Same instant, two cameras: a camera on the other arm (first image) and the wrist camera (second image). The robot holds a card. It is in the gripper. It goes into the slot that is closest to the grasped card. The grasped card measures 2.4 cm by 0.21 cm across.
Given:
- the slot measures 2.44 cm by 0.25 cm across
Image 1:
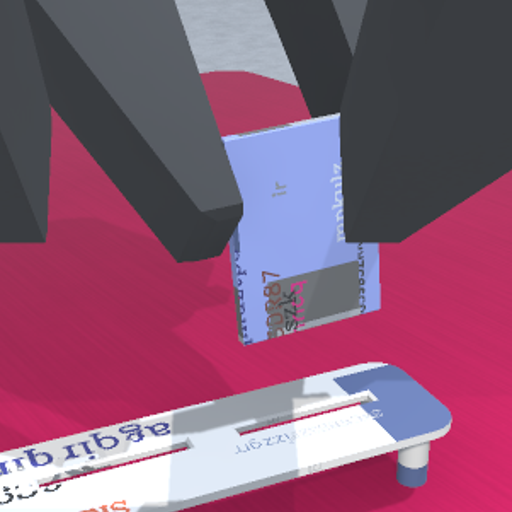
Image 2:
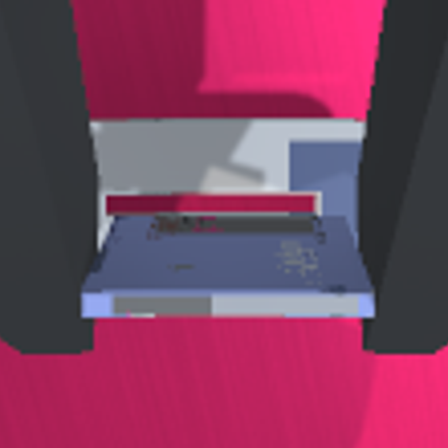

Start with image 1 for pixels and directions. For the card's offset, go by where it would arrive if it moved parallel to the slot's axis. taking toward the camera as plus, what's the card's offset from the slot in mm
-2.4 mm

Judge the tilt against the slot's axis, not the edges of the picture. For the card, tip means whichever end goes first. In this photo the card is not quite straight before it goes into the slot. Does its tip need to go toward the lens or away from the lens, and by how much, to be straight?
Away from the lens, 3°

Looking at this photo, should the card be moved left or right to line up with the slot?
It should be moved left.

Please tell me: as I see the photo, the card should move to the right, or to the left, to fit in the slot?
To the left

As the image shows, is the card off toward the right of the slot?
Yes

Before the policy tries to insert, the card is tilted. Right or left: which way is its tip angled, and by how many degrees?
Right, 4 degrees

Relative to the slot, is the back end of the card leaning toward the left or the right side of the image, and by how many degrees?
Toward the left side, 4 degrees

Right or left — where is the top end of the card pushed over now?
It is pushed over to the left.
